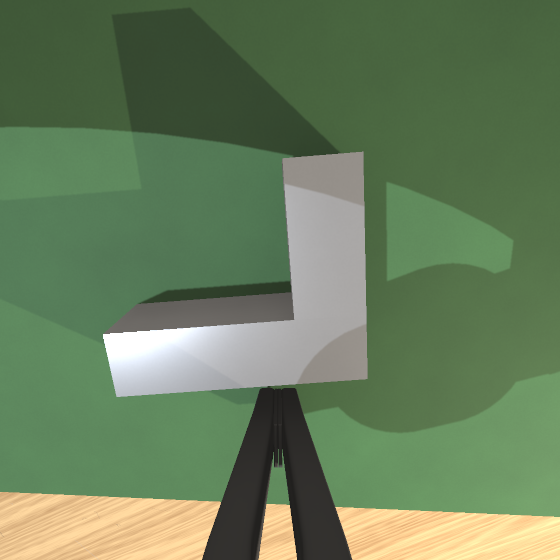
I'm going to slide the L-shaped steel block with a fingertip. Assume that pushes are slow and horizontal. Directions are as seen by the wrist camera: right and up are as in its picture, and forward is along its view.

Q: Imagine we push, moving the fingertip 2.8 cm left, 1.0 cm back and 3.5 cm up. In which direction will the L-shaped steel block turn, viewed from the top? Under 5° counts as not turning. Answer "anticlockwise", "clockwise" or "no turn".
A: clockwise

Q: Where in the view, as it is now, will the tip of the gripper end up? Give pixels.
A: [216, 336]
